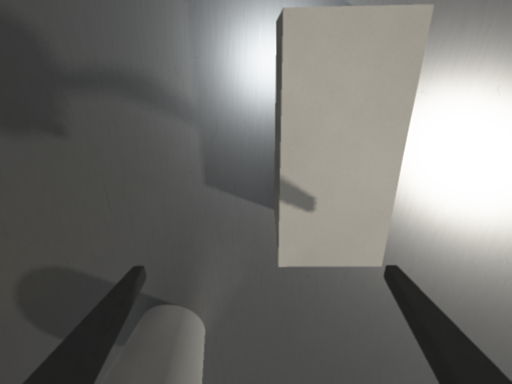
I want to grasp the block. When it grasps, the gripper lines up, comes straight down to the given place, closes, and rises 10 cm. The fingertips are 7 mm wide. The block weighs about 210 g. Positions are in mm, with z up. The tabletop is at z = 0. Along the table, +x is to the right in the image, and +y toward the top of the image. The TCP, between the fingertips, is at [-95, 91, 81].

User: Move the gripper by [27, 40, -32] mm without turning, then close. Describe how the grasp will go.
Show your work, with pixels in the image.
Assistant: Open fingertips: [230, 130] and [447, 127]
Their height above the table: 49 mm
Way in: clear.
The fingers overlap it by 3 mm from their tips.
Width at the pads: 45 mm
Once gripped, the pads press on it head-on.
Weight: about 210 g
Center of mass: [327, 141], 11 mm horizontally from the middle of where it's gripped
The pads can hold that.
Answer: It's held firmly, and lifts cleanly.
